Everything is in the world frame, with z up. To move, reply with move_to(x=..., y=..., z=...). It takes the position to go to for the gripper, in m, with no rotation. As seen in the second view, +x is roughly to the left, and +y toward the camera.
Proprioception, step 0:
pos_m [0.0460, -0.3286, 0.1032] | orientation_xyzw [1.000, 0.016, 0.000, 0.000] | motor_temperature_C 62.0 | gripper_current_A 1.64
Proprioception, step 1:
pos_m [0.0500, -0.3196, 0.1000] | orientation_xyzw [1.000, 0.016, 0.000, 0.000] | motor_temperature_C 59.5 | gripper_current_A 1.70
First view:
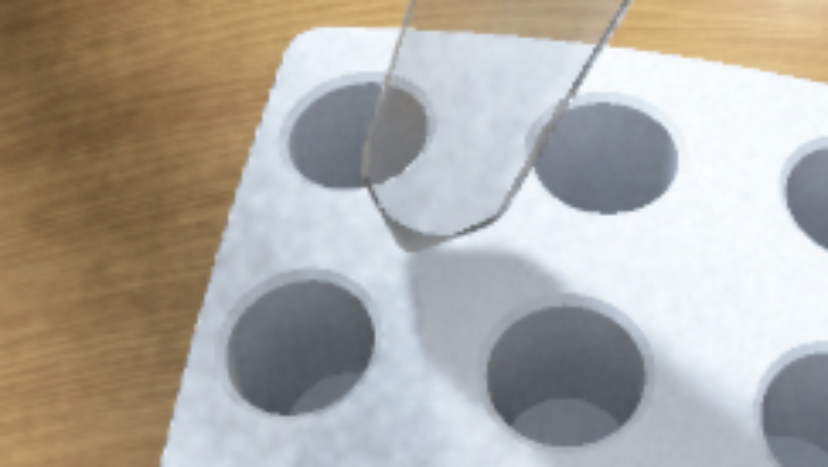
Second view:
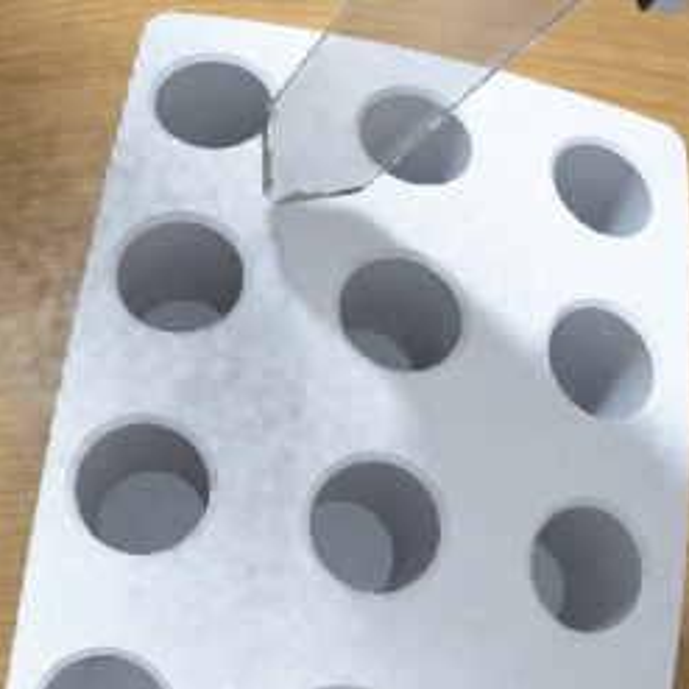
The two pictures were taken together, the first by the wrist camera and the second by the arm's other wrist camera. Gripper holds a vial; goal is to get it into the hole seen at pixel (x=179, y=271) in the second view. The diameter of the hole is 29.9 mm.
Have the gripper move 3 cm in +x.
move_to(x=0.0800, y=-0.3196, z=0.1000)

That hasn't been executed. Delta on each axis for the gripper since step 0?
[0.0040, 0.0090, -0.0032]

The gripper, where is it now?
[0.0500, -0.3196, 0.1000]

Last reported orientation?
[1.000, 0.016, 0.000, 0.000]
